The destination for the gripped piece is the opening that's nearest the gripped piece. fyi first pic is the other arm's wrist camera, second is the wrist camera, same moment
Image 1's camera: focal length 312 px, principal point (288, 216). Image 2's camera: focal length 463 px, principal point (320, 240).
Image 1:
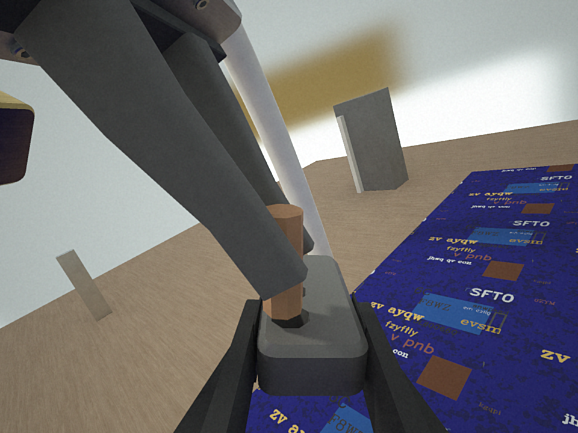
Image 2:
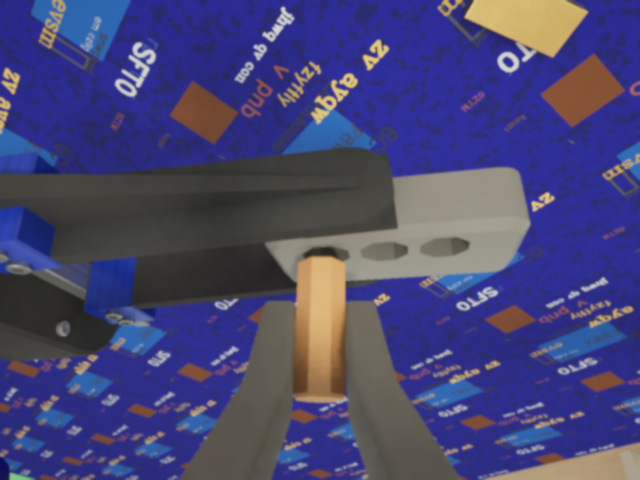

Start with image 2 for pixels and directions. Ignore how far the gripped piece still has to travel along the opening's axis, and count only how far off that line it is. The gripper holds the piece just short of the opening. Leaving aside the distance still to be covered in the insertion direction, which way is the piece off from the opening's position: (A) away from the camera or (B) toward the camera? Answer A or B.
B

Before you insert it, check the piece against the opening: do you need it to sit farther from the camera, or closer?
Farther

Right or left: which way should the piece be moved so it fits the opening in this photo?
right
